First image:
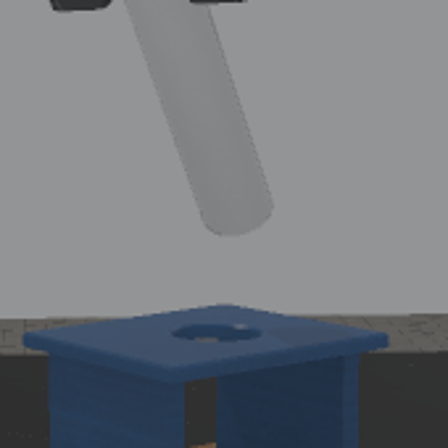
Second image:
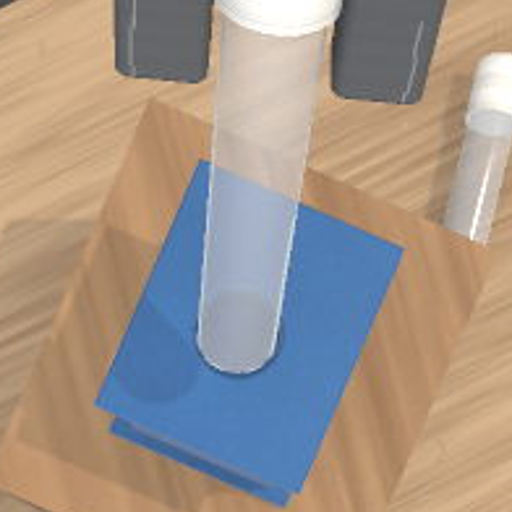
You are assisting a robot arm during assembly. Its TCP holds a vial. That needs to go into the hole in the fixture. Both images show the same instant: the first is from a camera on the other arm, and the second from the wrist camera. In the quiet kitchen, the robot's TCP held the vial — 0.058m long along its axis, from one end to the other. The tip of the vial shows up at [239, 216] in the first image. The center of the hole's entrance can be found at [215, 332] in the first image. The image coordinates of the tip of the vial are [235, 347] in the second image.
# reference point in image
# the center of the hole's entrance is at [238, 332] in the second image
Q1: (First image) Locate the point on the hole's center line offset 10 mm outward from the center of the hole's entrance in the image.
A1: [216, 263]

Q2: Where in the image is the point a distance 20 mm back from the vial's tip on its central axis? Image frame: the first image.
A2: [200, 103]

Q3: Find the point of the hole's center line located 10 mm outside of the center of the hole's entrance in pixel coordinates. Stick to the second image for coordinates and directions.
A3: [241, 314]

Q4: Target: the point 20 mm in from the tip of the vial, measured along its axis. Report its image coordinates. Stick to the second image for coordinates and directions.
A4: [250, 221]

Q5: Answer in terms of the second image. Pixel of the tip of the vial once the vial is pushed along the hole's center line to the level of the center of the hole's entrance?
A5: [231, 372]

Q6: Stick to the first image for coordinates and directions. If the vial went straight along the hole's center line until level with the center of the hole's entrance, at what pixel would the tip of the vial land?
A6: [239, 326]

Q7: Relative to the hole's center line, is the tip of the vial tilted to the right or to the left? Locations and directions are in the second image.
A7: left

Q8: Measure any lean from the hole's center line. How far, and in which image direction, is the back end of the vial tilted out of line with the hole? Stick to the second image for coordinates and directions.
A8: 3° to the right

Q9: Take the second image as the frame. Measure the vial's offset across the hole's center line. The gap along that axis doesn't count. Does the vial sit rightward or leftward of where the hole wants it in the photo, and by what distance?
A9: Leftward, 1 mm

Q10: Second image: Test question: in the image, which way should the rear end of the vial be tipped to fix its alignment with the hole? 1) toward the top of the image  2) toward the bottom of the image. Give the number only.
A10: 2

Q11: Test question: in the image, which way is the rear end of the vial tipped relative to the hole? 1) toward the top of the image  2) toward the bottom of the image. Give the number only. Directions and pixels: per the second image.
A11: 1

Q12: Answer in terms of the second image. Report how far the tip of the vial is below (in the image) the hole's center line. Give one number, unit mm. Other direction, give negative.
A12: +6

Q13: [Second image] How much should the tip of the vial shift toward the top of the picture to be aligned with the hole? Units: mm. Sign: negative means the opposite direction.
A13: +6
